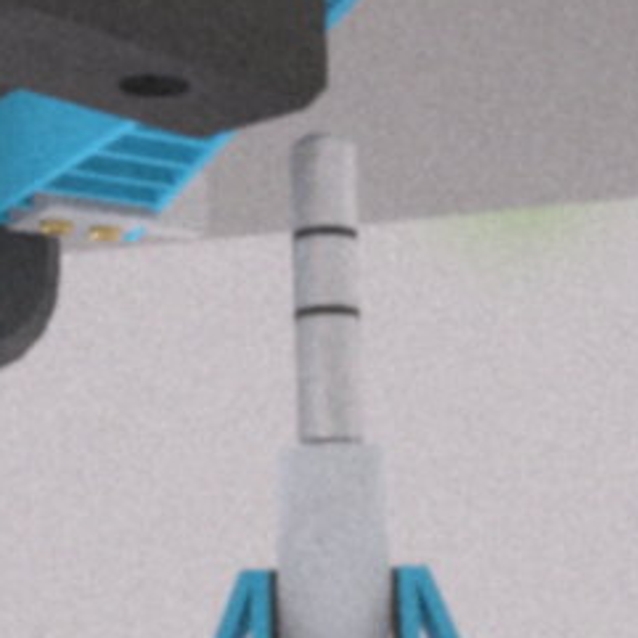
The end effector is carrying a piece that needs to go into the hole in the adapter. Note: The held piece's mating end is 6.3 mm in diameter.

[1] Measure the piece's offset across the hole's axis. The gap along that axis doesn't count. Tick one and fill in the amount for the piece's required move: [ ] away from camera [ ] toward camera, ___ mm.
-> Toward camera, 10 mm
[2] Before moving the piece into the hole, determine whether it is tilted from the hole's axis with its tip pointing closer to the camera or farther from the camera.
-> farther
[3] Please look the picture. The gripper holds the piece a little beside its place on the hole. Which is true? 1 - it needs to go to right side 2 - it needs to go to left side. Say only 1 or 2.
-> 2
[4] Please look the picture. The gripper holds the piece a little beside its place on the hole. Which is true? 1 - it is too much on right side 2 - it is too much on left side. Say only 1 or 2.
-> 1
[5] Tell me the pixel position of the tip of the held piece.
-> [322, 140]
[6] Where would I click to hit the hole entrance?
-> [153, 85]
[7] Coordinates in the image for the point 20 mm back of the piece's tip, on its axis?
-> [327, 347]
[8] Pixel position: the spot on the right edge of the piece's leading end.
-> [344, 140]
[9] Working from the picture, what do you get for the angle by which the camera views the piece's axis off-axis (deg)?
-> 72
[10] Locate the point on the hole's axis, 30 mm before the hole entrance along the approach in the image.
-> [164, 424]
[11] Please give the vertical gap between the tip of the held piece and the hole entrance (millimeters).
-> 2
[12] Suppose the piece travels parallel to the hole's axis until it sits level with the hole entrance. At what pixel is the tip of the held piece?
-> [321, 118]
